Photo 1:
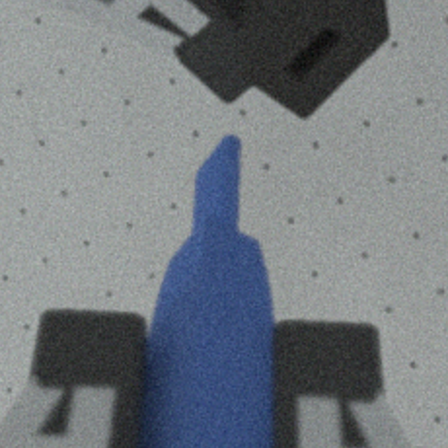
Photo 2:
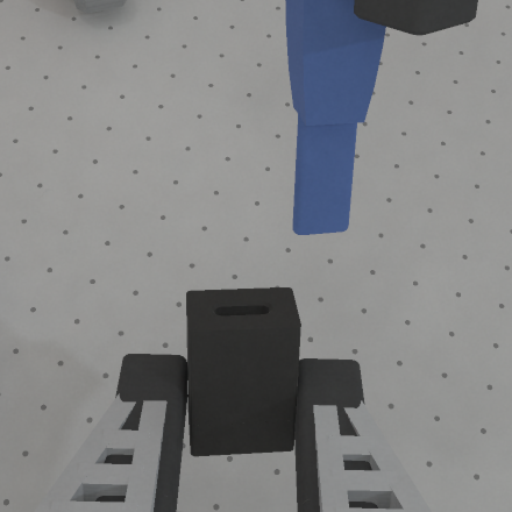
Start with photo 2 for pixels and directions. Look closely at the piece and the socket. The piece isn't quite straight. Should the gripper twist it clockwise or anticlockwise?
clockwise

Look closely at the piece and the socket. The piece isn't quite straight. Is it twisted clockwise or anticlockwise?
anticlockwise

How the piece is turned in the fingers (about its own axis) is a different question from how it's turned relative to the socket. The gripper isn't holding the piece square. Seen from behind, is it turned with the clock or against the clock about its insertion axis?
It's turned with the clock.

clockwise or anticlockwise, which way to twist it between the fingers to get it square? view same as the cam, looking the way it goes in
anticlockwise

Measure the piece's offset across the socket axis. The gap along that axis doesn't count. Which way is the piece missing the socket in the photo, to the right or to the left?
It's missing it to the right.

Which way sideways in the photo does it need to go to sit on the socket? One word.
left

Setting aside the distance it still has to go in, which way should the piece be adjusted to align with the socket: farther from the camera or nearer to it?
Farther
